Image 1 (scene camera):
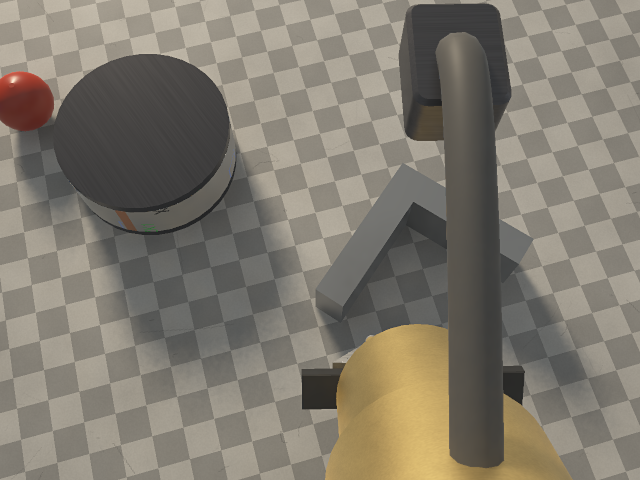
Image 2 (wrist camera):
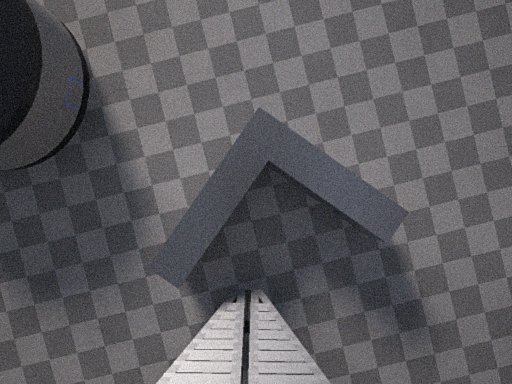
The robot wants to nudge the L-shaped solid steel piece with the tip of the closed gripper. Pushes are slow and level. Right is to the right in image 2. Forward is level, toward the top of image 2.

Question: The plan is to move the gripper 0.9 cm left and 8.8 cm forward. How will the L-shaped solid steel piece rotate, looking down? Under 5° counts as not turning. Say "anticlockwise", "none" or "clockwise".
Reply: clockwise
